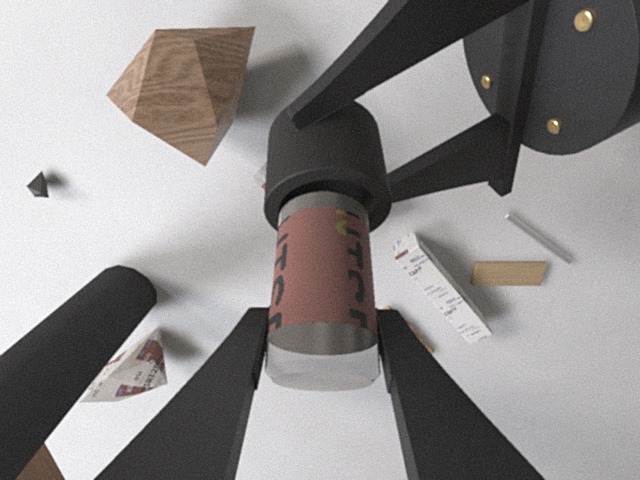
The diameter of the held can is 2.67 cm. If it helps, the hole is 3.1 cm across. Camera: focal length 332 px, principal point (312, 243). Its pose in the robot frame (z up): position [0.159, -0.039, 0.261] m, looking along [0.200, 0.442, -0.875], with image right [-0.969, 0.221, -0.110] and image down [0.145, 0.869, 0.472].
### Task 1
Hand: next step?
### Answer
Tilt the held can's tail end 3° right and 2° to the far side, pivoting on its leading end. Shift the held can 2 mm to the far side. Then push it straight in.
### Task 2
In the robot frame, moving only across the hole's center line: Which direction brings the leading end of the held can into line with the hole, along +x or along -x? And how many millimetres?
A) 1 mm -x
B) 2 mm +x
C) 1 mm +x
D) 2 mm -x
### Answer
A
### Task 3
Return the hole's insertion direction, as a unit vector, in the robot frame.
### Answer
[0.00, -0.52, -0.85]
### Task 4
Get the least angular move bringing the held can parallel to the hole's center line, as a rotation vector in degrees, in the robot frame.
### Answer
[-2, -2, 1]
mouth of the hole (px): (327, 212)
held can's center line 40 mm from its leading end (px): (322, 349)
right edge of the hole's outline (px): (376, 210)
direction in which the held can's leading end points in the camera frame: [0.03, -0.84, 0.54]
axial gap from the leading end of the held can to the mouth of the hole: 3 mm
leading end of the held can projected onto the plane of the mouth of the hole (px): (323, 209)
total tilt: 3°
